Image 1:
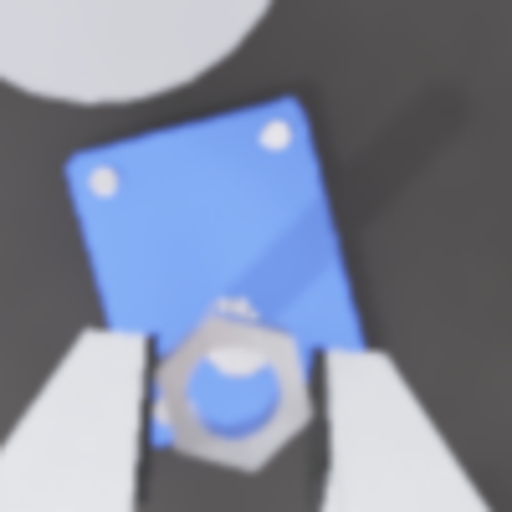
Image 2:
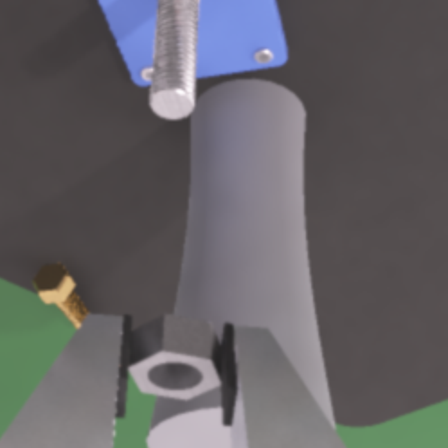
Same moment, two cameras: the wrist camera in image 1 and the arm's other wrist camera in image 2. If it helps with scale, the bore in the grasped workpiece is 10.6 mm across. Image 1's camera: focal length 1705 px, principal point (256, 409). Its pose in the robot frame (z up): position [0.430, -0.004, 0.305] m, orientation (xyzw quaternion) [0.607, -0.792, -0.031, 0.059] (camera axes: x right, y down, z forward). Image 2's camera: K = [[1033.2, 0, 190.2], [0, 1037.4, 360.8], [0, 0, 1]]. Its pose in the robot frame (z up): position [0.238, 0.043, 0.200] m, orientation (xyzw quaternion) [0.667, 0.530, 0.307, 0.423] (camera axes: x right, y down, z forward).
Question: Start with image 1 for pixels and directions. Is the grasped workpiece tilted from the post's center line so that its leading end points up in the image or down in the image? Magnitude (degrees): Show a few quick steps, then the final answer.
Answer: Leading end at (231, 380)
10 mm back along its center line: (234, 396)
If it were straight, that would be at (235, 390)
The difference has a component of 6.6 px down in the image
At about 8.84 px/mm, that's 6.6 / 8.84 = 0.7 mm
Its tail end leans asin(0.7 / 10) = 4° that way, so its leading end points up in the image
=> Up, 4°

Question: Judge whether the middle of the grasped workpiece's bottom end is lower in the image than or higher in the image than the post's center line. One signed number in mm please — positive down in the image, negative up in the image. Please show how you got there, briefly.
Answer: Leading end at (231, 380), post at (240, 344)
Gap along the axis ≈ 57.4 mm
Pushed straight on, it lands at (216, 341)
Its miss has a component of 3.2 px up in the image
Scale that way ≈ 6.58 px/mm
Offset = 3.2 / 6.58 = 0.5 mm
=> -0.5
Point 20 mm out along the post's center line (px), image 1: (246, 356)
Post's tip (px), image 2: (172, 105)
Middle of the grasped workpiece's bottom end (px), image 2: (176, 338)
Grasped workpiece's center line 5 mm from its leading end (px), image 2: (175, 360)
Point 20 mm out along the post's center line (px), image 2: (167, 179)
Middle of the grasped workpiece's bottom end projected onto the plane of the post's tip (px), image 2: (188, 107)

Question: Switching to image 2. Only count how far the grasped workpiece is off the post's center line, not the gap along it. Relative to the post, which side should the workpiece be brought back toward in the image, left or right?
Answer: Left
